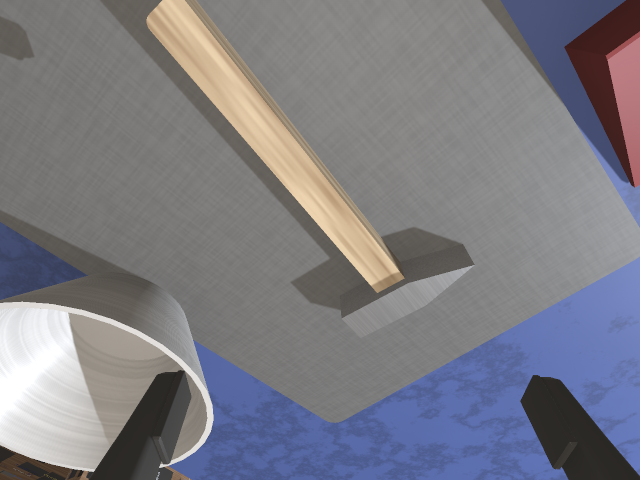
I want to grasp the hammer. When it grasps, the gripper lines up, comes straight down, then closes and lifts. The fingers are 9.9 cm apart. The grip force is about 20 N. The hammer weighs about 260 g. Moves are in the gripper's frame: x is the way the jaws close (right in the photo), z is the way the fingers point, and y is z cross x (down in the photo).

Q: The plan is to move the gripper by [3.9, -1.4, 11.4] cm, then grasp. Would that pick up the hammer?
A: No
